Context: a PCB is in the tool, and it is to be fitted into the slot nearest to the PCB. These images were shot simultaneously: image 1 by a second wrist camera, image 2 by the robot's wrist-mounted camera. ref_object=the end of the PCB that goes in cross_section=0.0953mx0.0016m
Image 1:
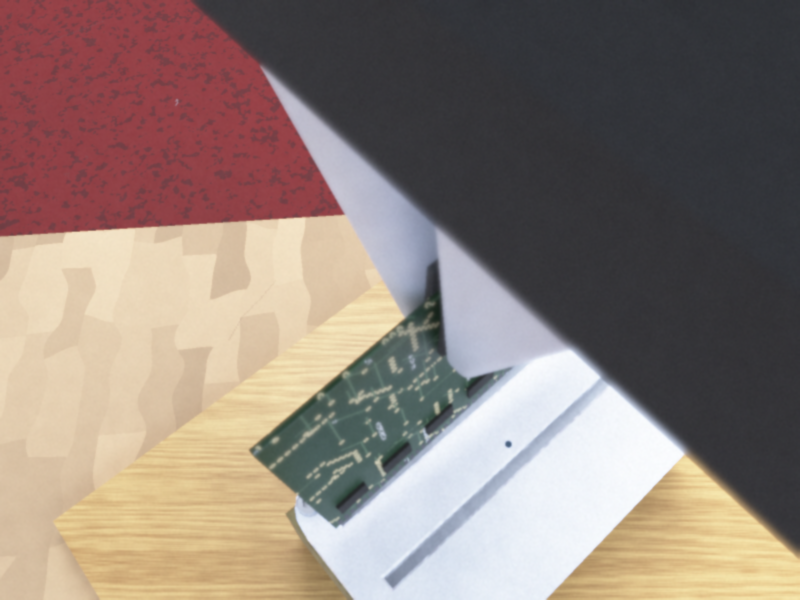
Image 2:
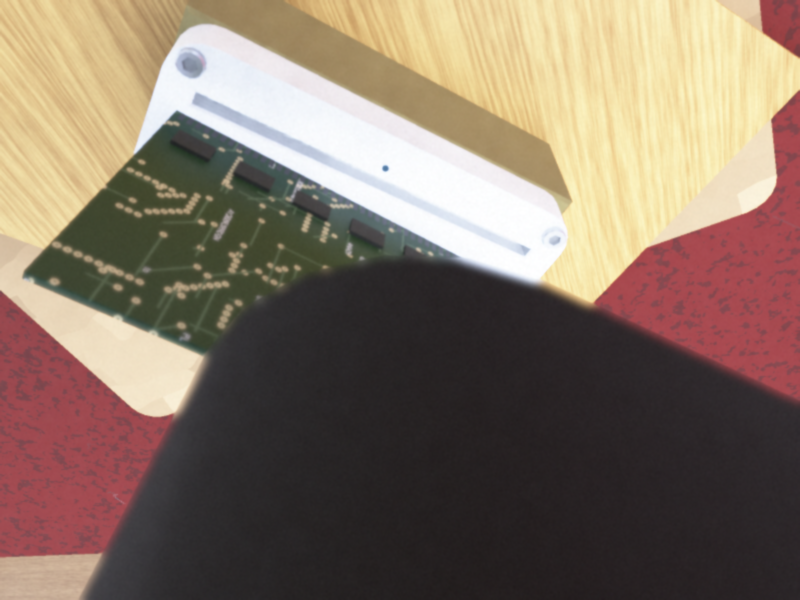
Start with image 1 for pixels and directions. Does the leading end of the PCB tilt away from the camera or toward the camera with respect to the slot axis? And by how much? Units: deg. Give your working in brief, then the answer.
If it were straight, the PCB would be seen about 23° from end-on
It's seen about 19° from end-on
Its back end leans 23 - 19 = 4° toward the camera, so its leading end points away from the camera
So: 4° away
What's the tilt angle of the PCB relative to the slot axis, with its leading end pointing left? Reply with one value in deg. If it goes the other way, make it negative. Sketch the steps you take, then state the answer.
Leading end at (470, 402)
10 mm back along its center line: (469, 389)
If it were straight, that would be at (474, 387)
The difference has a component of 4.1 px left
At about 3.96 px/mm, that's 4.1 / 3.96 = 1.0 mm
Its back end leans asin(1.0 / 10) = 6° that way, so its leading end points right
So: -6
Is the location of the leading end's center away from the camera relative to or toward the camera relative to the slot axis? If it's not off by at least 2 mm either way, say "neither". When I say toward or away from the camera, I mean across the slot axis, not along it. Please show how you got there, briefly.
Image 1: leading end at (470, 402), slot at (470, 406)
Image 2: leading end at (360, 207), slot at (376, 183)
Let g be the gap along the axis, d the offset away from image 1's camera, and s the offset to the right in image 1
s ≈ -0.3 mm
In image 1 it looks 1.0 mm out along the axis: 0.38 g + 0.93 d = 1.0
In image 2 it looks 5.8 mm out along the axis: 0.51 g - 0.06 d + 0.86 s = 5.8
Solving: g = 11.5 mm, d = -3.6 mm
So: toward
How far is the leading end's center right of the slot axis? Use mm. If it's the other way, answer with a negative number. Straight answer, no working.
-0.3
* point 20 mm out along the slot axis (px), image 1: (478, 378)
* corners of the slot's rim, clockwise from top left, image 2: (198, 93), (529, 248), (522, 257), (193, 106)
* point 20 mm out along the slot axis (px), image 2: (376, 227)
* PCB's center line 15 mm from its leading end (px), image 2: (354, 237)
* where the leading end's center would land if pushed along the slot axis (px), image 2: (361, 183)
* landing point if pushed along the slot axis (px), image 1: (466, 417)
